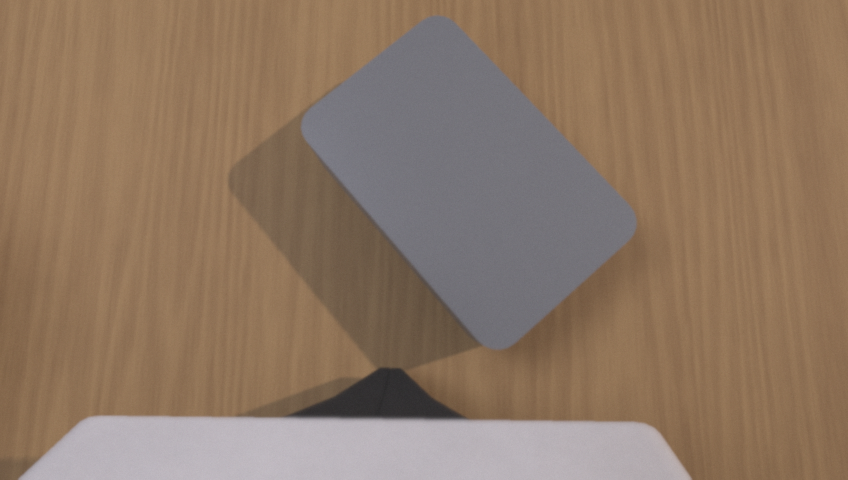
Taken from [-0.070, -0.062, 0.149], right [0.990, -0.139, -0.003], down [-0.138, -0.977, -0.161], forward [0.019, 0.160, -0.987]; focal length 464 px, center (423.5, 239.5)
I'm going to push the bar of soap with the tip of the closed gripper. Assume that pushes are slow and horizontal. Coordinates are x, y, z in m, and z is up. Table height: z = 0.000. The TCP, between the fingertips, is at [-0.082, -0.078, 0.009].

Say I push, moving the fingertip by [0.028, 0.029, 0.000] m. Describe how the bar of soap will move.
It slides, and turns counterclockwise by about 15° (seen from above).
